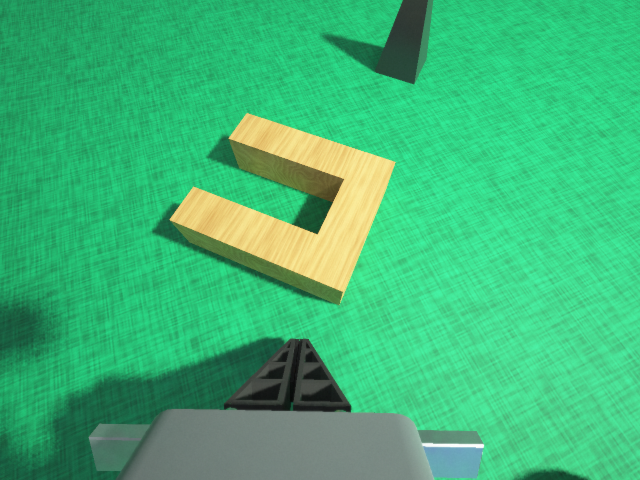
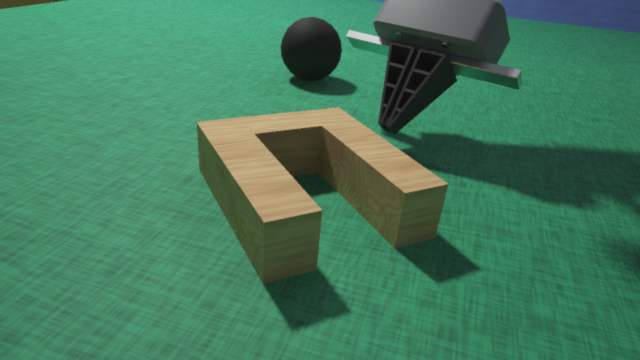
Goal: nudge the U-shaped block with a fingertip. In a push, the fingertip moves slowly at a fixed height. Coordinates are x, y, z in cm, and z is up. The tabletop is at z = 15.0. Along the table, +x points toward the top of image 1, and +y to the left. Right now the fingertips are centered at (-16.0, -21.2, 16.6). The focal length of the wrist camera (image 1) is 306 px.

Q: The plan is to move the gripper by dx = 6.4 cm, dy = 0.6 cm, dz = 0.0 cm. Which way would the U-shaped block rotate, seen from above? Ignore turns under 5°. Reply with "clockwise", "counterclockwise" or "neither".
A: neither

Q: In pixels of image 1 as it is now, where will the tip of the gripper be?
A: (292, 234)

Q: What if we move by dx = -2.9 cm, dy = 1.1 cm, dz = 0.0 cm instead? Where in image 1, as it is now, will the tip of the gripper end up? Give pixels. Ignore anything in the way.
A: (275, 413)

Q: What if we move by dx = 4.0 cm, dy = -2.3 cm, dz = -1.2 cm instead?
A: (339, 280)

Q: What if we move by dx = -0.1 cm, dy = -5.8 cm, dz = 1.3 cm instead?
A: (421, 347)
